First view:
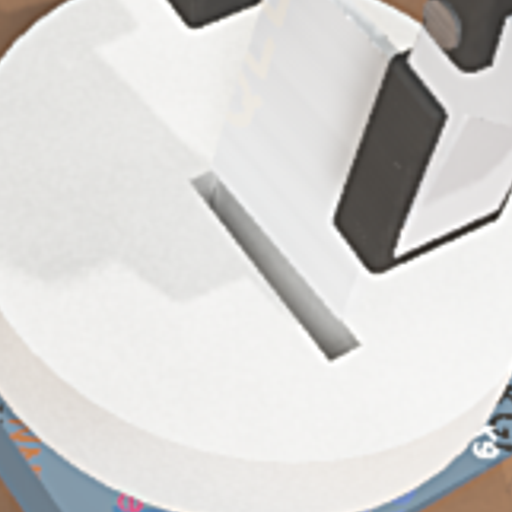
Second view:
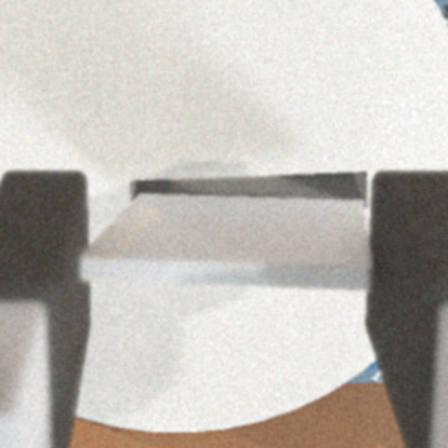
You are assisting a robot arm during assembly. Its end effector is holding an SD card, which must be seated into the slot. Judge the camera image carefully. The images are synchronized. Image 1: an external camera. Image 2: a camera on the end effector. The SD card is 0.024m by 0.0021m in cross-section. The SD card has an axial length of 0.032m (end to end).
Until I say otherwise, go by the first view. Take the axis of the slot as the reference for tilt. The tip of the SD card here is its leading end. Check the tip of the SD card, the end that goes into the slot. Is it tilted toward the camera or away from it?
Toward the camera
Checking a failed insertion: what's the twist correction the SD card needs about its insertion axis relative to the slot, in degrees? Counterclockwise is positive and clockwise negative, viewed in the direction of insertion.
2°
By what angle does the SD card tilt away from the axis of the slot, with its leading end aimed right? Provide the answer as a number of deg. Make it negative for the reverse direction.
0
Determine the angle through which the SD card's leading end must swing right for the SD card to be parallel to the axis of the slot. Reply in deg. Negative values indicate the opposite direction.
0
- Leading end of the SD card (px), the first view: [280, 240]
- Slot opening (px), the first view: [273, 261]
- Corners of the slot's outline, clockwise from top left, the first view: [188, 180], [220, 164], [362, 345], [329, 363]
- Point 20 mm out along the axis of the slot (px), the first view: [309, 155]
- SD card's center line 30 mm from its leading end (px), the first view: [353, 31]
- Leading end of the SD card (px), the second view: [250, 206]
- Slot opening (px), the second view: [248, 194]
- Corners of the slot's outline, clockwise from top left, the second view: [128, 180], [367, 170], [367, 208], [131, 217]
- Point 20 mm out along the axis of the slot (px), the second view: [259, 260]
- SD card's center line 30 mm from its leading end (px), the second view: [224, 268]
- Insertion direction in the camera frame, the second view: [0.00, -0.29, 0.96]
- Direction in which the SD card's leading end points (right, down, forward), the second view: [0.13, -0.13, 0.98]
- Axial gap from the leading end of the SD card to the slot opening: 4.2 mm
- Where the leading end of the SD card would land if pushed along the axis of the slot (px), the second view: [248, 194]
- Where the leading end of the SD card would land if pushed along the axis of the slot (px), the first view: [273, 261]
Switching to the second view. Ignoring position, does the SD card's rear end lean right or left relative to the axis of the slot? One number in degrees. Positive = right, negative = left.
-6
